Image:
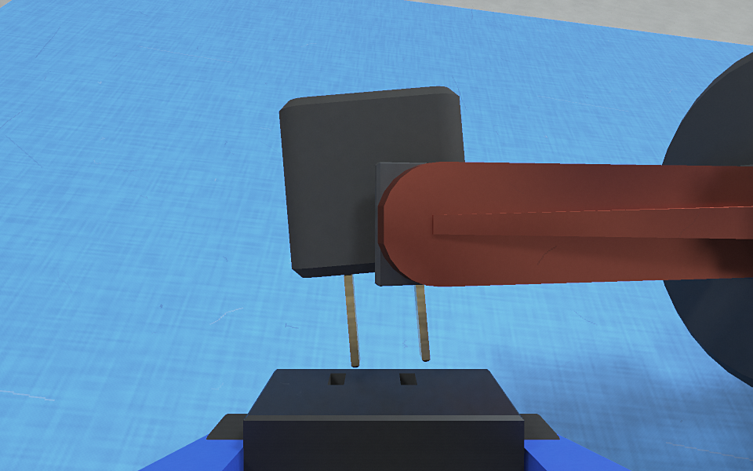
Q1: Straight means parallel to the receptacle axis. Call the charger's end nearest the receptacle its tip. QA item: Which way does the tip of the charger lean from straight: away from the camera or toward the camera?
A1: The tip leans 3.1° toward the camera.
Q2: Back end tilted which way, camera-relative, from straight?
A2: Away from the camera.
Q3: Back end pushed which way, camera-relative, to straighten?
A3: Toward the camera.
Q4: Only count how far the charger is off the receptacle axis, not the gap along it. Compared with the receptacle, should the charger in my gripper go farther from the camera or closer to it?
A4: It should go closer to the camera.
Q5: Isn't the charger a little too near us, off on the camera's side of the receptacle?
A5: No
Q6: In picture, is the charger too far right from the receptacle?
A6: Yes
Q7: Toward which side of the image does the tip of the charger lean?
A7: Right
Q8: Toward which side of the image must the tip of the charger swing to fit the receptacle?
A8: Left
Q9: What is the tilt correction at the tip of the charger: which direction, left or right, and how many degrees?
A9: Left, 4.8°
